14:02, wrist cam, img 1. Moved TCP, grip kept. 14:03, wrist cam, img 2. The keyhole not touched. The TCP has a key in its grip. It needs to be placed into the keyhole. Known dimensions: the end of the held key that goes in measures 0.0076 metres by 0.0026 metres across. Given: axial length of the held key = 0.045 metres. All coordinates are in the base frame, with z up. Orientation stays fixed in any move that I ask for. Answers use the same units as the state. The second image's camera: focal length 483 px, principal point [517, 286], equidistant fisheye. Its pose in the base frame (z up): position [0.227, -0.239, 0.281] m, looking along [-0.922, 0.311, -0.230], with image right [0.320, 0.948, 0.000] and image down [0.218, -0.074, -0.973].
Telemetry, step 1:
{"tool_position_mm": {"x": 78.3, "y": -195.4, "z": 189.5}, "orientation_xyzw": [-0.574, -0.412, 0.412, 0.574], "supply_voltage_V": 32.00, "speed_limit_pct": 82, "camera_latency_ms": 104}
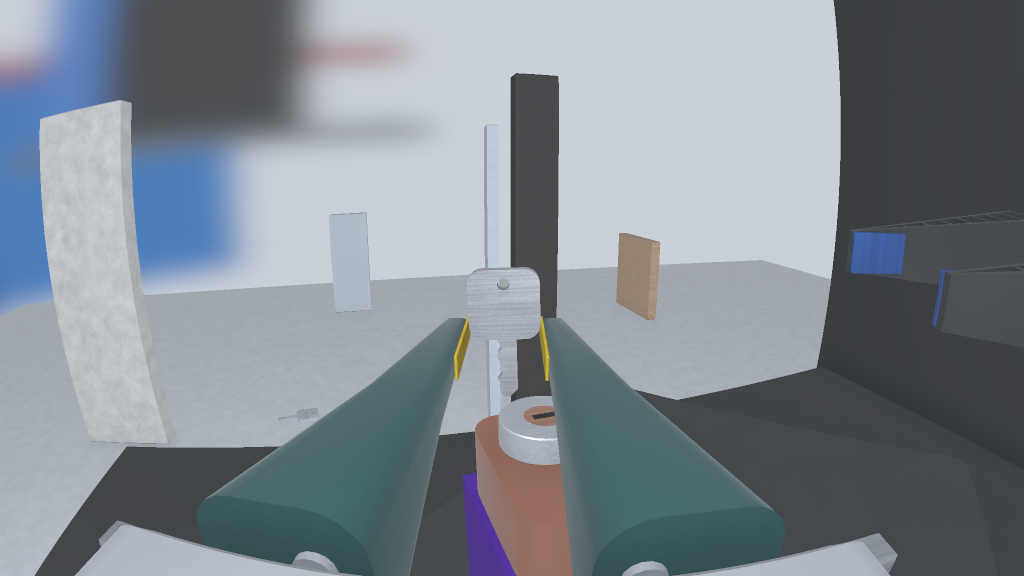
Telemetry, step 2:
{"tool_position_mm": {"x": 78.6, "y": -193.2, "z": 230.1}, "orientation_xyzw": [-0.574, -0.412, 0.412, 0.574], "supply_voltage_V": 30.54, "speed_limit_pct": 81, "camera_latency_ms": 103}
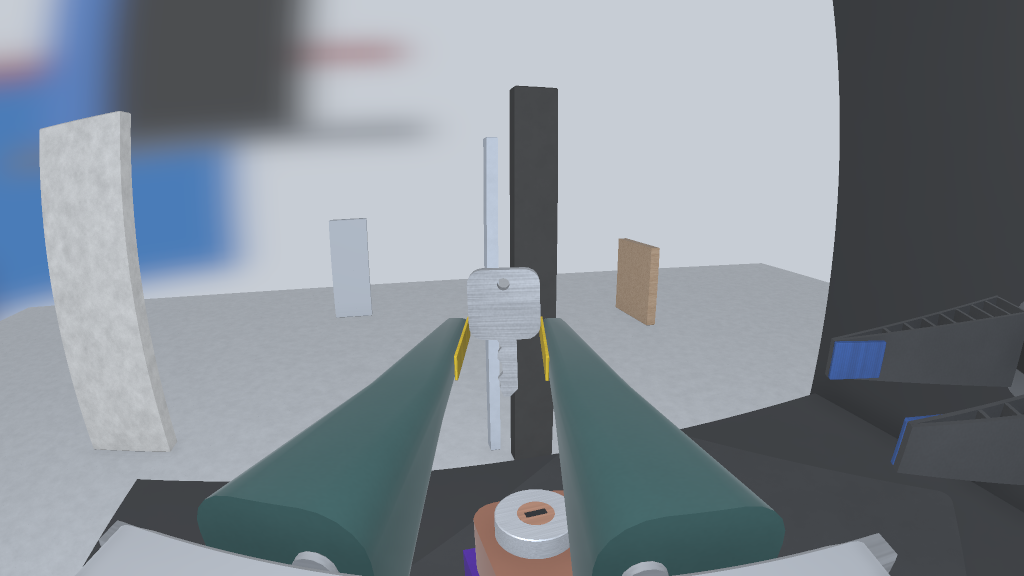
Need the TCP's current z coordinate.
230.1 mm

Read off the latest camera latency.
103 ms

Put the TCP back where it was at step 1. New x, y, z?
{"x": 78.3, "y": -195.4, "z": 189.5}
